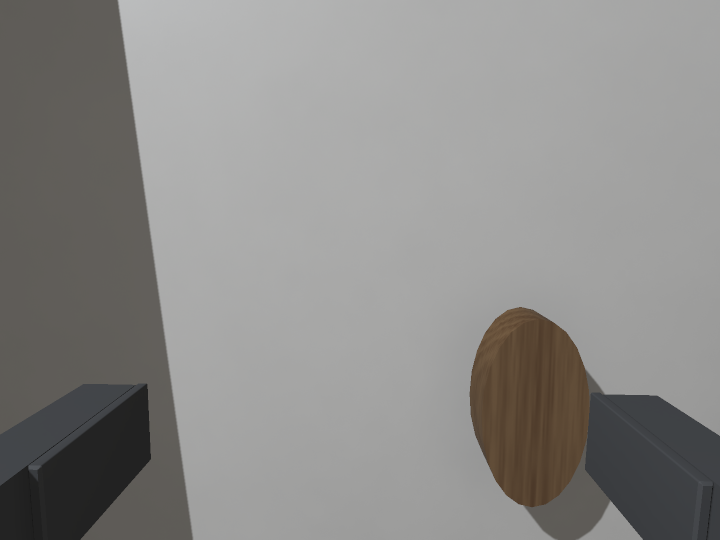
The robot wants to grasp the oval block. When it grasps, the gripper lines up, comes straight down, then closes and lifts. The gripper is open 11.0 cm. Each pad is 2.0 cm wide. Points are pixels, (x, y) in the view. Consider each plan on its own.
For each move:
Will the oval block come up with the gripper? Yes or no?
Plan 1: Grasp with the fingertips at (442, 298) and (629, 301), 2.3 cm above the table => No
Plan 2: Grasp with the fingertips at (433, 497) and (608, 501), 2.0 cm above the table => No
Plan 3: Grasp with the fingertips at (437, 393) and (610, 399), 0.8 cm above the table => Yes
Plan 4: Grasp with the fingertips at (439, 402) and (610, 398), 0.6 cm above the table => Yes
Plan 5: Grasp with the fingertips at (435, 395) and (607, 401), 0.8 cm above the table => Yes
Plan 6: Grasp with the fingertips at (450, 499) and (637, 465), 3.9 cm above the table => No
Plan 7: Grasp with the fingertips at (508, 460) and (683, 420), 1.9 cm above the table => No
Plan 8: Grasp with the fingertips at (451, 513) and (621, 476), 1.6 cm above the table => No
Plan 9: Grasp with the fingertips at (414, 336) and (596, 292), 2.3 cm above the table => No
